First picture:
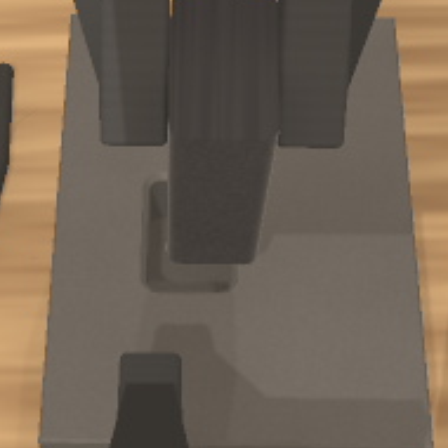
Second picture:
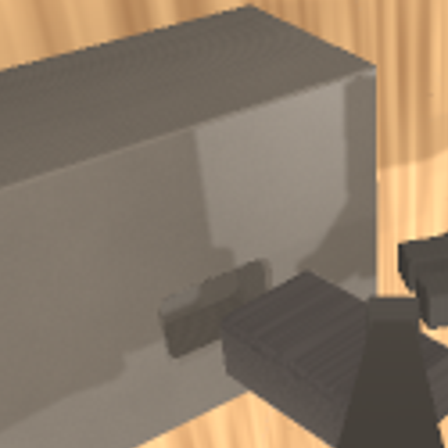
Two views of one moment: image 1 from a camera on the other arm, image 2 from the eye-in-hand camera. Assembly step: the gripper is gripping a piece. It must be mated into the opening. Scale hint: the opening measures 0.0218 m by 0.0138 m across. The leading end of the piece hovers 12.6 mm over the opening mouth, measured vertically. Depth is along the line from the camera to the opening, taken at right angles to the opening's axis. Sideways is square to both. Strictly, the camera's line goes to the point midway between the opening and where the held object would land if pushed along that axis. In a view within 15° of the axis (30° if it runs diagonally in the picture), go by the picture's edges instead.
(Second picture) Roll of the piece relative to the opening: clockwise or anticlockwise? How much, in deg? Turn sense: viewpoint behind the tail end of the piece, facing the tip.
0 degrees
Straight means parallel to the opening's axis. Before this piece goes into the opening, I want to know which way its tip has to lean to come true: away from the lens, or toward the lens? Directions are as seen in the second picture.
Away from the lens
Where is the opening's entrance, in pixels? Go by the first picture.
[189, 231]
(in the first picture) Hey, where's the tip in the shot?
[212, 199]
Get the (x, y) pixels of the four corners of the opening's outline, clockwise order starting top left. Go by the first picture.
[149, 176], [231, 177], [232, 288], [145, 287]
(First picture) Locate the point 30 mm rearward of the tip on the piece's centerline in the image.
[222, 81]
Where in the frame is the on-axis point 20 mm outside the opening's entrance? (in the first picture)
[192, 152]
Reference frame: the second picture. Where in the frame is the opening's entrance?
[219, 311]
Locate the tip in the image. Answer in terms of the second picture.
[270, 323]
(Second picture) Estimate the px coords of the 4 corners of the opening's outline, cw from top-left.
[161, 303], [265, 259], [271, 318], [172, 364]
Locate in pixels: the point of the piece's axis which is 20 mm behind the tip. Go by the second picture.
[351, 373]
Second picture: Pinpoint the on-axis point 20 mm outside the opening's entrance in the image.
[282, 365]
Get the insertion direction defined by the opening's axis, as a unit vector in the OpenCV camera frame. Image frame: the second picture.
[-0.64, -0.49, 0.59]
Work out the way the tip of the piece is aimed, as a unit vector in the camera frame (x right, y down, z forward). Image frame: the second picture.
[-0.73, -0.44, 0.53]
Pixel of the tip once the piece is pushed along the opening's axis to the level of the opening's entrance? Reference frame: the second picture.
[231, 291]
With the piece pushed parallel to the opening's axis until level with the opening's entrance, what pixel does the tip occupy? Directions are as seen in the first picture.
[209, 246]
